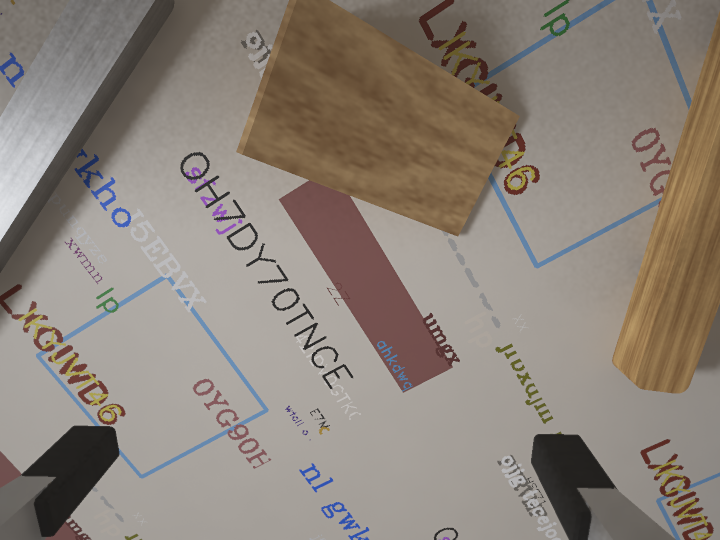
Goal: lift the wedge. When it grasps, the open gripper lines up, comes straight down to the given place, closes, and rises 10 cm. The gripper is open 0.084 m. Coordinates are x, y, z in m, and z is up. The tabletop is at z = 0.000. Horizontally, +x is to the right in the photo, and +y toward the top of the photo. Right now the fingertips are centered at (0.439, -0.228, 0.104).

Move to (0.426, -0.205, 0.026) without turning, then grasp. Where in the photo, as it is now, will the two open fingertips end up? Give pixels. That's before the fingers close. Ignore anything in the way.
(190, 246) and (424, 247)

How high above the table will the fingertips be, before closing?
0.026 m

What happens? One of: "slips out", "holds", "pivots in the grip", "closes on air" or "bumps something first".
closes on air
